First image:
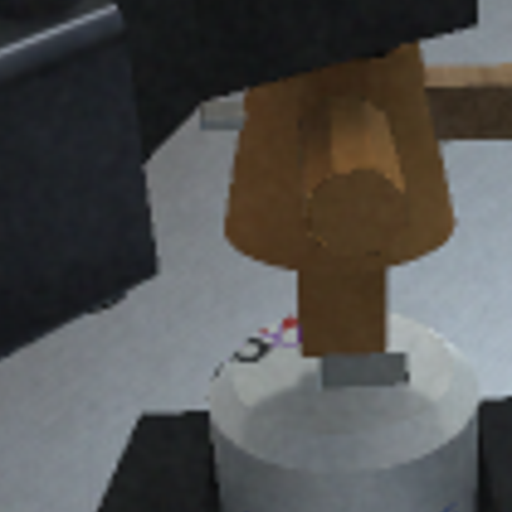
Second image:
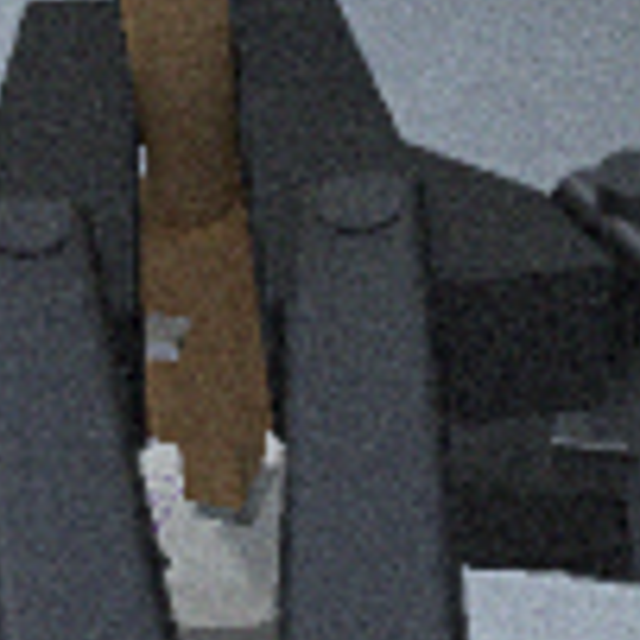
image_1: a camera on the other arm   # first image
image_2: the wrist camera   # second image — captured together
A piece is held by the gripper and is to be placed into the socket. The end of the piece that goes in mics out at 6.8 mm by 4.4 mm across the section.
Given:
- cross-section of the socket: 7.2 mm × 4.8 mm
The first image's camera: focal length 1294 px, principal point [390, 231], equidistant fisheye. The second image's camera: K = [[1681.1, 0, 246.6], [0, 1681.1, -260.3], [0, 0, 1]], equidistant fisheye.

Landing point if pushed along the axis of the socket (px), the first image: [343, 370]
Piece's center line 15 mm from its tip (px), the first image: [338, 174]
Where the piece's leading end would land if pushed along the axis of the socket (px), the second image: [229, 505]

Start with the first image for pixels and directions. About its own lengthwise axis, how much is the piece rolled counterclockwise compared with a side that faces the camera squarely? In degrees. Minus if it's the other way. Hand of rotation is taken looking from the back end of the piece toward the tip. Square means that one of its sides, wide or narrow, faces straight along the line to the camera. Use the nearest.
+3
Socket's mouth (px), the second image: [237, 490]
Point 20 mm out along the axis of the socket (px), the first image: [356, 151]

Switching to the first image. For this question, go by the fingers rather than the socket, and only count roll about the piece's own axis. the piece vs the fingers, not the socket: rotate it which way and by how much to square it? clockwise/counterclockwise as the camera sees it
counterclockwise, 22°

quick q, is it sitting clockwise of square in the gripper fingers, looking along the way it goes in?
yes

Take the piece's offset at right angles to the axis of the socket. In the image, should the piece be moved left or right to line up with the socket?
Right
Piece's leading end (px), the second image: [227, 478]
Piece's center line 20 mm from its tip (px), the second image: [204, 269]
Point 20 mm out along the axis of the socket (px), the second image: [219, 292]
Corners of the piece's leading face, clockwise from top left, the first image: [298, 329], [381, 325], [386, 353], [301, 358]

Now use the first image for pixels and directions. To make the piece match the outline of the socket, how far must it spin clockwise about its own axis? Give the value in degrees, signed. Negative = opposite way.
+3

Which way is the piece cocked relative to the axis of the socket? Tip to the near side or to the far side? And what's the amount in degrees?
Near side, 1°
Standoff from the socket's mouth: 3 mm
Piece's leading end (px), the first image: [342, 341]
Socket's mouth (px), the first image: [364, 369]

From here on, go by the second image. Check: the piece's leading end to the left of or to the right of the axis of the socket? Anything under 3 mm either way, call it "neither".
neither
